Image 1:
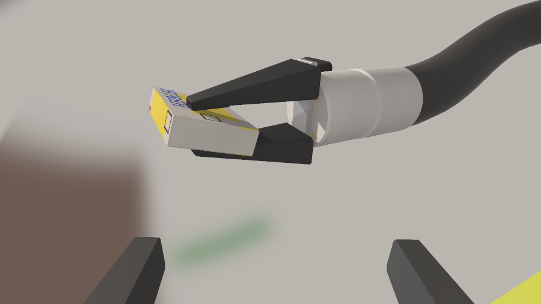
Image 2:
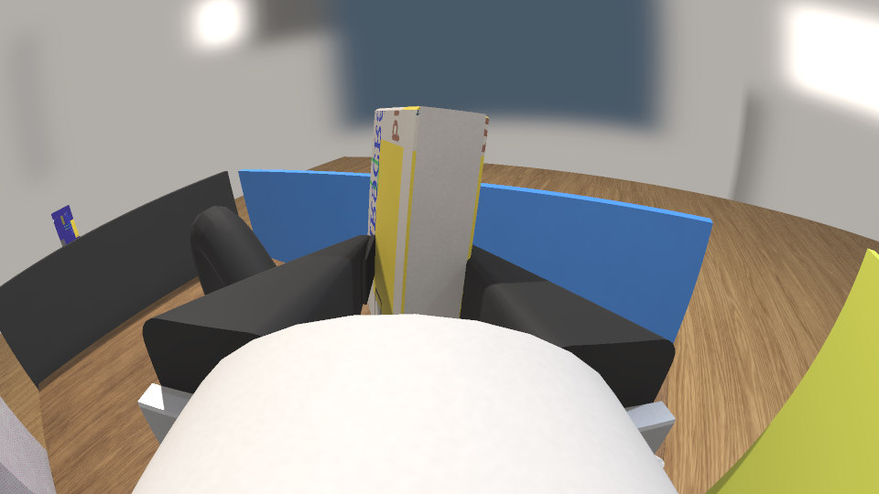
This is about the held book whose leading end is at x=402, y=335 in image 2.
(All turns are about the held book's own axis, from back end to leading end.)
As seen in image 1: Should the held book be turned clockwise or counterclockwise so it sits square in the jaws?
Counterclockwise

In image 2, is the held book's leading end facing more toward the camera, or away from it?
Away

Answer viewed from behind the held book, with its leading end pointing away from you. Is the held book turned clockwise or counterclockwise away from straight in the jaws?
Counterclockwise

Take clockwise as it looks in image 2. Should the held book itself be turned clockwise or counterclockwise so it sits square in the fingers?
Clockwise

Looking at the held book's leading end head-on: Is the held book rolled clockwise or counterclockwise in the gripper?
Clockwise
